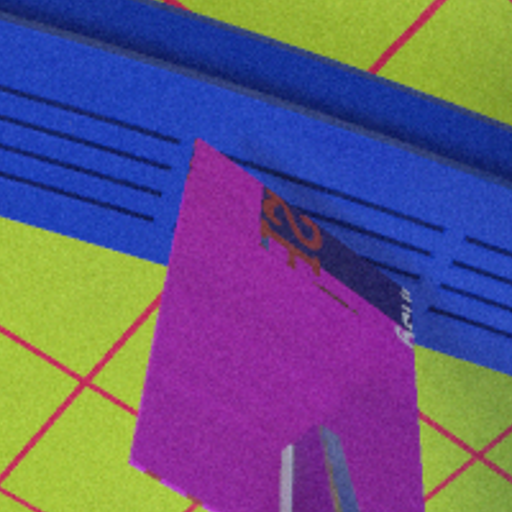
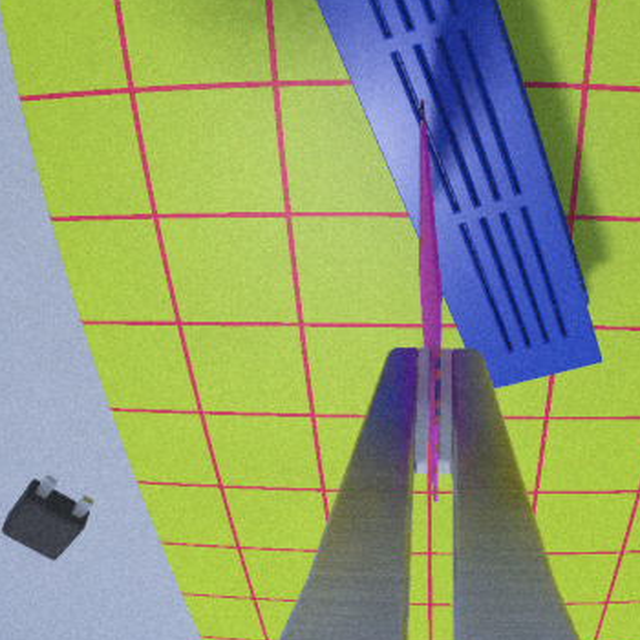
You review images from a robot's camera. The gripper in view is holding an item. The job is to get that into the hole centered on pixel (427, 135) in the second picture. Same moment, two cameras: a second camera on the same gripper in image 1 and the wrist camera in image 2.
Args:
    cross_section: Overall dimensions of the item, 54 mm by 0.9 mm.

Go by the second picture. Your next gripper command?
Swing the item's back end 3° left, pivoting on its tip. Turn it 20° counterclockwise, as seen from its back end. Shift the item 1.0 mm right and 6.6 mm to the near side. Then slide it straight in.
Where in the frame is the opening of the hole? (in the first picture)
(326, 192)
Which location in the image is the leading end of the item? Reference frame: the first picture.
(307, 218)
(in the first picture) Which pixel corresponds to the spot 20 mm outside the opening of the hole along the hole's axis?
(328, 239)
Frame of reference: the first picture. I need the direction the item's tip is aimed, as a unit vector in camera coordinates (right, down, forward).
[0.03, -0.68, 0.73]
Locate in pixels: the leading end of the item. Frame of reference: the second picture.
(421, 191)
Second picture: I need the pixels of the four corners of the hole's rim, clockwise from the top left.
(394, 57), (398, 56), (457, 208), (454, 209)
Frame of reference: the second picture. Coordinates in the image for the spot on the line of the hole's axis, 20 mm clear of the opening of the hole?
(425, 168)
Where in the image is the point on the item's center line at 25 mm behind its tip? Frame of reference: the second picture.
(424, 239)
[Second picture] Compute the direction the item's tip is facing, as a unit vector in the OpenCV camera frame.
[-0.06, -0.62, 0.78]
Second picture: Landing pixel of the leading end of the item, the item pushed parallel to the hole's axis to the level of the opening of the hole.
(423, 155)
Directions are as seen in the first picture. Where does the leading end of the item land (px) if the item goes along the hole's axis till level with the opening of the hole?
(306, 170)
